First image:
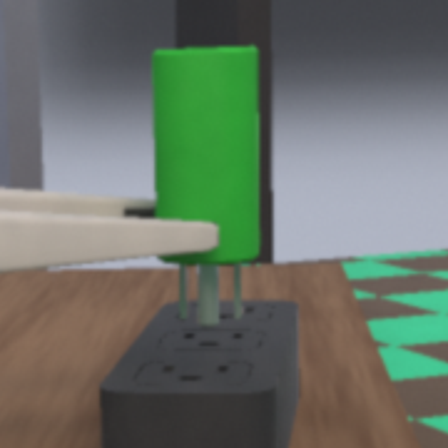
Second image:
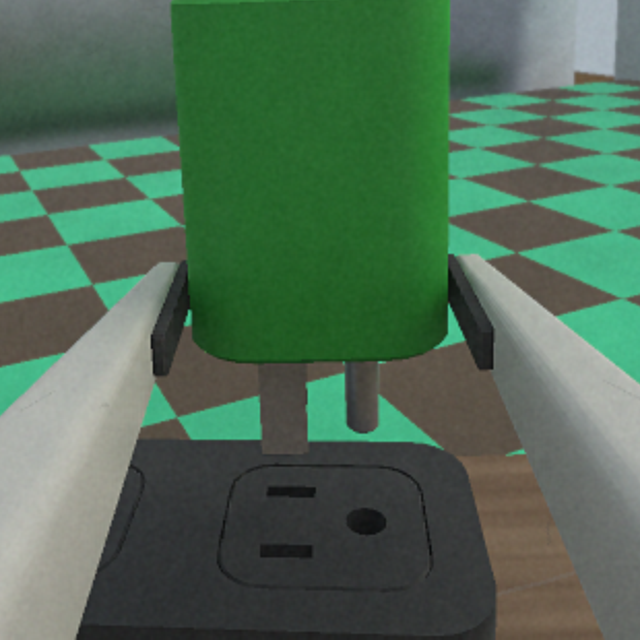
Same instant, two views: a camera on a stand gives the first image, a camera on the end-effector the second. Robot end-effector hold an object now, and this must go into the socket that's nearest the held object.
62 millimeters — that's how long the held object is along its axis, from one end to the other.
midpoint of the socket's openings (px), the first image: (193,372)
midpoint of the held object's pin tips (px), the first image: (210,321)
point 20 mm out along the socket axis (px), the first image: (191,288)
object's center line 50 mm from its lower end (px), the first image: (206,103)
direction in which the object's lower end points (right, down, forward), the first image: [0.04, 0.98, 0.19]
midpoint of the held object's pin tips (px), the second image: (321,426)
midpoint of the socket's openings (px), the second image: (324,520)
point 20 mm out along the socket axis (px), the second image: (320,392)
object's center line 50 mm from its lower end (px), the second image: (311,82)
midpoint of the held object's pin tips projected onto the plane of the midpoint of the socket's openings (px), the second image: (324,501)
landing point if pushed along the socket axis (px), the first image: (210,372)

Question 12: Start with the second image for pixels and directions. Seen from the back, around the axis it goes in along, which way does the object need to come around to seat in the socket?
Clockwise

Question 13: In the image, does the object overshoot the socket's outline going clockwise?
No.

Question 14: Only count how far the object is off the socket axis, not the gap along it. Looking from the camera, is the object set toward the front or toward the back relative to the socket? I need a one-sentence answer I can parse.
It is set toward the back.

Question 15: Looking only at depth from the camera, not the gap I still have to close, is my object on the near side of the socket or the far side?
It's on the far side.
